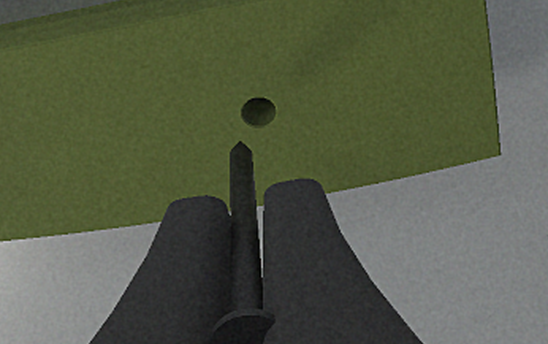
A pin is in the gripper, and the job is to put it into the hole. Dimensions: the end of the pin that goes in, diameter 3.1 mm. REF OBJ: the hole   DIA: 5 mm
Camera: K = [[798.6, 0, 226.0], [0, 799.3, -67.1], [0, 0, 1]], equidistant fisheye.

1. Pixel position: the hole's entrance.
(259, 112)
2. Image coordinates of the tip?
(240, 142)
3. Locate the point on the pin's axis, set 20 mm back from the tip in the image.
(243, 206)
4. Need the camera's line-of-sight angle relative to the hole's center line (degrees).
30.5
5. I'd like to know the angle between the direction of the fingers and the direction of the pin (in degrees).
13.1
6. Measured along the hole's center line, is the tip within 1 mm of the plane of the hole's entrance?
no
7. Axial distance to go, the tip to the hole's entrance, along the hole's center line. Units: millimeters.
7 mm
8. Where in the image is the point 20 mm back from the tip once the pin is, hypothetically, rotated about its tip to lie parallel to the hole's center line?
(237, 232)
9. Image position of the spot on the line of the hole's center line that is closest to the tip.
(259, 137)
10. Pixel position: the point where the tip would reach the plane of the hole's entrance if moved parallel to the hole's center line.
(241, 117)
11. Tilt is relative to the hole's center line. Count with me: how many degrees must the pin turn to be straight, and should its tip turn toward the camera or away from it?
10.4 degrees, toward the camera.
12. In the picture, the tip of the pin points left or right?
left
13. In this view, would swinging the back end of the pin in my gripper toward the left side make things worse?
No
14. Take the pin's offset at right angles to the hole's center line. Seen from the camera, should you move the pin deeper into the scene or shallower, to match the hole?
Shallower
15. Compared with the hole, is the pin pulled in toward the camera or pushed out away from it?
Pushed out
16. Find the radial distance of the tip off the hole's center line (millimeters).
3
